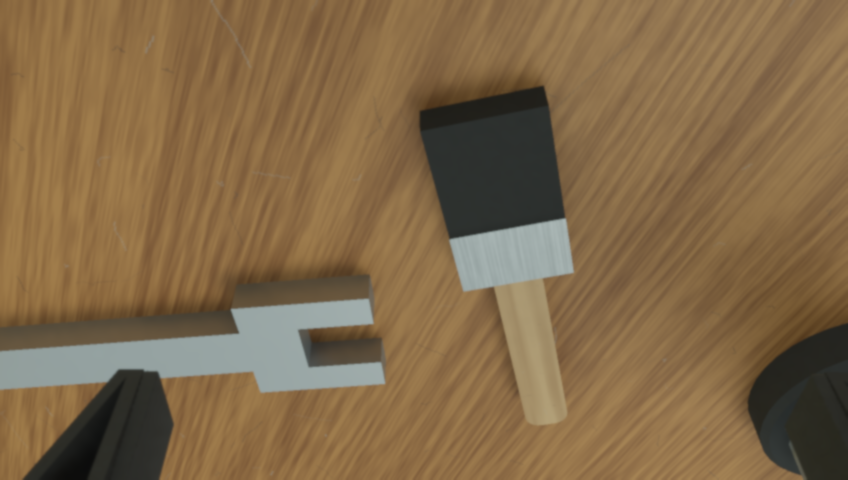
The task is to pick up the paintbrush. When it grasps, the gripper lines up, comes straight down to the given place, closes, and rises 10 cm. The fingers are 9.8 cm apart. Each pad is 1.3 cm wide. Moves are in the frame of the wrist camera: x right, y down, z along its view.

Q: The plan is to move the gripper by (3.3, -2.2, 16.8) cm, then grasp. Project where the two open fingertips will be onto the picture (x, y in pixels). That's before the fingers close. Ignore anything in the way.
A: (405, 245) and (674, 247)

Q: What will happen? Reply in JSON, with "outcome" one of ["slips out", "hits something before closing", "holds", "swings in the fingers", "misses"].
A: {"outcome": "holds"}

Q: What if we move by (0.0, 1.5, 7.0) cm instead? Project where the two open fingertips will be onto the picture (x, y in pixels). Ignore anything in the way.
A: (260, 404) and (663, 405)

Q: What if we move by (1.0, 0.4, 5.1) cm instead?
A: (289, 368) and (736, 370)

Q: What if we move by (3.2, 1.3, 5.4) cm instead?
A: (391, 408) and (828, 410)
